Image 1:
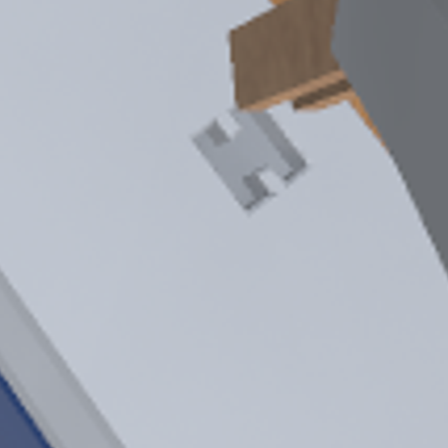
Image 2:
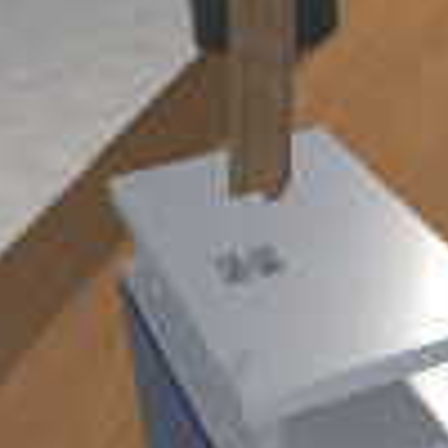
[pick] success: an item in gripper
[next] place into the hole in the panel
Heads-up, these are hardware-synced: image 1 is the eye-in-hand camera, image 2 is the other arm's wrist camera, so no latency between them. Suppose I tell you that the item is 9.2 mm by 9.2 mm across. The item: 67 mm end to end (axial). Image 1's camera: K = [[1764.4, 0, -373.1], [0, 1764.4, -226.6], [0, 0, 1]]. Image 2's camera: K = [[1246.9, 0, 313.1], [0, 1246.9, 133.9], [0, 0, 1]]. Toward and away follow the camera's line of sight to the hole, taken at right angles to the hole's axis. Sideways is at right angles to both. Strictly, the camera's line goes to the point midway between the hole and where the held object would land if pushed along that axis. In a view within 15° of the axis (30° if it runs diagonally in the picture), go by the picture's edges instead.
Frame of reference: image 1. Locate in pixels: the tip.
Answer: (271, 71)
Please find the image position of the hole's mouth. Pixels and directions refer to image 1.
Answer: (252, 151)
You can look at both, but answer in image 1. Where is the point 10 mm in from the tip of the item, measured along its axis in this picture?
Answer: (303, 57)
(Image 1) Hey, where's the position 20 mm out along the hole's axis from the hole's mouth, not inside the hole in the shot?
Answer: (326, 120)
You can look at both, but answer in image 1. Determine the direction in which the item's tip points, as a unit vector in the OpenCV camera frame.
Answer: [0.00, 0.31, 0.95]
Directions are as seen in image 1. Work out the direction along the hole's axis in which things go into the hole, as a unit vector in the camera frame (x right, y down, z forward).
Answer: [-0.09, 0.37, 0.92]
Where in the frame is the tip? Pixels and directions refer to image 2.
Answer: (259, 188)
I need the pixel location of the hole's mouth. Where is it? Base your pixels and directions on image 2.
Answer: (248, 263)
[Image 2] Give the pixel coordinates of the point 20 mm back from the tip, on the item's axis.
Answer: (261, 82)
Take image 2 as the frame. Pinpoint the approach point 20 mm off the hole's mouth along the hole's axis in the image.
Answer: (237, 168)
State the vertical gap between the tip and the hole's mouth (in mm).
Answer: 19
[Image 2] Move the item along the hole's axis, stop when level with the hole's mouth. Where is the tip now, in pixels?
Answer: (269, 280)
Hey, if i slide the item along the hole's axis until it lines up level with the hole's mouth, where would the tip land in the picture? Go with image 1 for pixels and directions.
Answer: (205, 104)
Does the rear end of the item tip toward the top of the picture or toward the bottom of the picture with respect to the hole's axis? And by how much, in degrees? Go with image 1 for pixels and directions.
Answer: 1° down
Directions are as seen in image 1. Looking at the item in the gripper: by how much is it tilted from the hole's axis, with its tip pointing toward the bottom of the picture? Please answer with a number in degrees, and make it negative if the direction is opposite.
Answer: -1
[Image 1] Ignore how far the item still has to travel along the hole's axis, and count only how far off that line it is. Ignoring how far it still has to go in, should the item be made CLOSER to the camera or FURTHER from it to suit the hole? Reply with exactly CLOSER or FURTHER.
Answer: FURTHER
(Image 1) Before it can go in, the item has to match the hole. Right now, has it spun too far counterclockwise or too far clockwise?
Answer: clockwise
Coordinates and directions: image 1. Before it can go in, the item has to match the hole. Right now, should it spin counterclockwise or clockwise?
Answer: counterclockwise
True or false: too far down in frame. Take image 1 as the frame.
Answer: False
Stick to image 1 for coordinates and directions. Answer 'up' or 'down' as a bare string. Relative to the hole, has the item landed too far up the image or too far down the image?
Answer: up
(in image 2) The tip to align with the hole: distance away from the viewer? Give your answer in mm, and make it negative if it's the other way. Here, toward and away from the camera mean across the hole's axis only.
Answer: +7
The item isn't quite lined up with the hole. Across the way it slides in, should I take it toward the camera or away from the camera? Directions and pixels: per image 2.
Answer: away
